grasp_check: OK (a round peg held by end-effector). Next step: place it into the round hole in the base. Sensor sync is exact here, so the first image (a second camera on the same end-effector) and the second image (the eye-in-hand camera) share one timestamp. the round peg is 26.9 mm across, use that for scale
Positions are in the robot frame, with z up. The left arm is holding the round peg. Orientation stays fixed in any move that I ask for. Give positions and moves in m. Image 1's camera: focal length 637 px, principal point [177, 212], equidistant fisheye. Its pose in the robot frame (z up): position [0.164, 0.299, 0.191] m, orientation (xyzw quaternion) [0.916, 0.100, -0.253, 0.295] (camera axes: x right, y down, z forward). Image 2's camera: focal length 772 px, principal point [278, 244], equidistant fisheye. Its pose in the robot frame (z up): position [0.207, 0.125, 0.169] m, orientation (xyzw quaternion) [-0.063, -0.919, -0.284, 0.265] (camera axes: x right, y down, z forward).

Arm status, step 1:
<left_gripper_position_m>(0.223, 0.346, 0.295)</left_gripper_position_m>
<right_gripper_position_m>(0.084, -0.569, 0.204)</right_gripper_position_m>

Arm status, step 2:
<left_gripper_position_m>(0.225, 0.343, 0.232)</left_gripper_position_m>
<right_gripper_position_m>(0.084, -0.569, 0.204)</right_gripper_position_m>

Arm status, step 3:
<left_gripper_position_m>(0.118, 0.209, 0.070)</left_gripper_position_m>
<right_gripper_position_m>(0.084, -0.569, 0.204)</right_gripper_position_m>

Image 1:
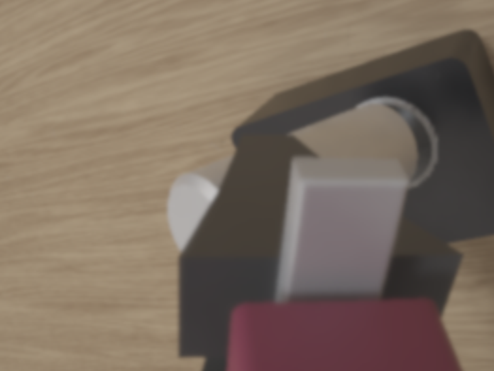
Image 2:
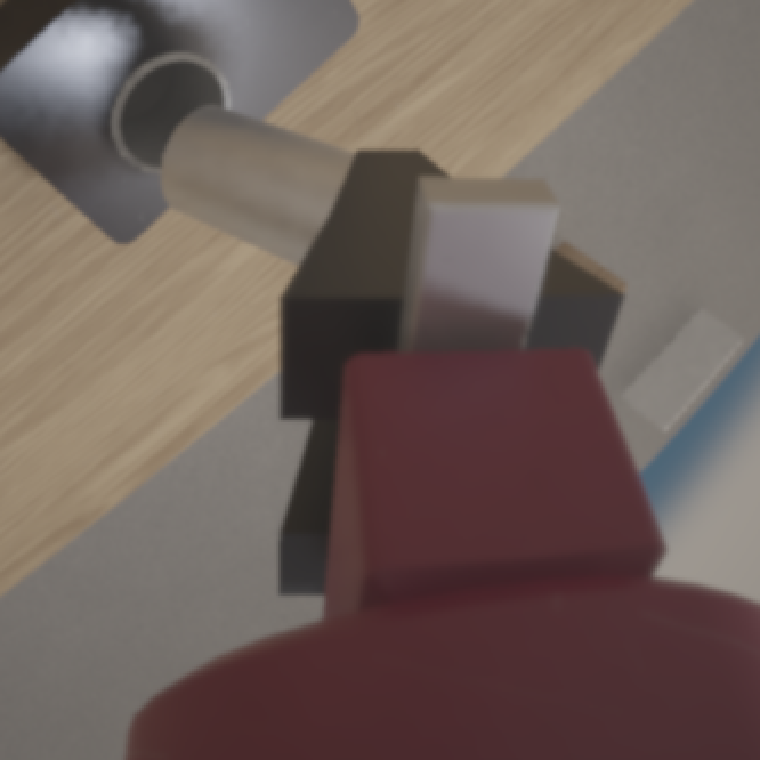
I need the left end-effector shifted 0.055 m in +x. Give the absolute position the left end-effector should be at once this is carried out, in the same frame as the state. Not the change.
(0.173, 0.209, 0.070)
